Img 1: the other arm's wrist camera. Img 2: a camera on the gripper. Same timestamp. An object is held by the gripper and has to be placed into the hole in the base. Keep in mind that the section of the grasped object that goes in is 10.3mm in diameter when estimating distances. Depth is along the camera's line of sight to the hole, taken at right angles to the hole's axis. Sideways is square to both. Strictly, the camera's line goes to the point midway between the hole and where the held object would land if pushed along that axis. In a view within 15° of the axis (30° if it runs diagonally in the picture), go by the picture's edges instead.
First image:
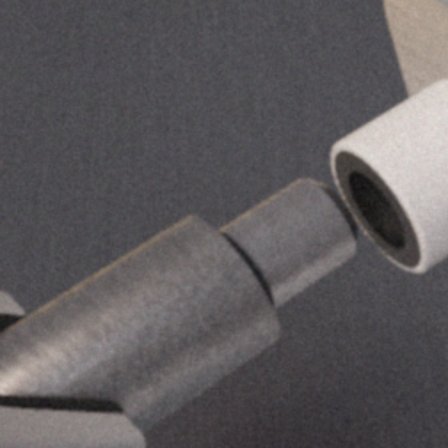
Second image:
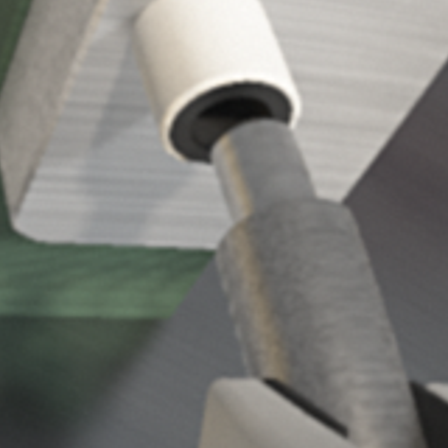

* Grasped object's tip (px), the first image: (337, 210)
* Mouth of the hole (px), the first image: (377, 210)
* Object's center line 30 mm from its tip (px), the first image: (102, 364)
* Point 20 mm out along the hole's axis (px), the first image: (228, 305)
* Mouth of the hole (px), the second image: (231, 124)
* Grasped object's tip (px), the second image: (249, 138)
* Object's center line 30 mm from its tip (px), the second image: (325, 373)
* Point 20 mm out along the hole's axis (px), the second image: (276, 267)
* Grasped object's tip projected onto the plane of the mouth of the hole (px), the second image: (239, 108)
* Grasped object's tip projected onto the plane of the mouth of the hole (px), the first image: (369, 189)

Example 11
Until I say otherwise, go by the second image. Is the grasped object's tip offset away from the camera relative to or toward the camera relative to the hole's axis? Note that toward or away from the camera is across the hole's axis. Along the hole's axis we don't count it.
Toward

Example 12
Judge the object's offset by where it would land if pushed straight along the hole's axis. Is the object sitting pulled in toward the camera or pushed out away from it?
Pulled in toward the camera, 2.5 mm.

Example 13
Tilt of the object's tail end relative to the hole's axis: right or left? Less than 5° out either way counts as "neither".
neither

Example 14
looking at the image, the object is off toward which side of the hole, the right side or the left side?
the right side

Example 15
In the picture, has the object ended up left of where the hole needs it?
No

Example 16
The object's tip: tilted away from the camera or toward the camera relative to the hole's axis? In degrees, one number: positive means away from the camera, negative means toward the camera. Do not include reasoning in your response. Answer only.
-1

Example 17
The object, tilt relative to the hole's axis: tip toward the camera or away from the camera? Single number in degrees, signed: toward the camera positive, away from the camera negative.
1

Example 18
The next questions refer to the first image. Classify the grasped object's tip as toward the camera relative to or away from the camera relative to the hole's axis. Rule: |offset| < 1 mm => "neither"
Toward

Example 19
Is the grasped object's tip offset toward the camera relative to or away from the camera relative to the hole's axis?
Toward
